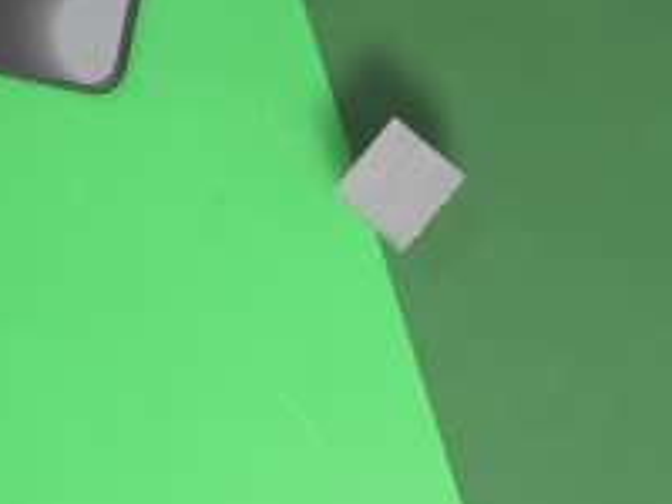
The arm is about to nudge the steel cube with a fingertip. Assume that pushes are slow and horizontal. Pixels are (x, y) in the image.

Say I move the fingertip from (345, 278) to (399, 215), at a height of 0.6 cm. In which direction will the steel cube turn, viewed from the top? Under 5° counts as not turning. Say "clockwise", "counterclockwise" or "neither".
counterclockwise
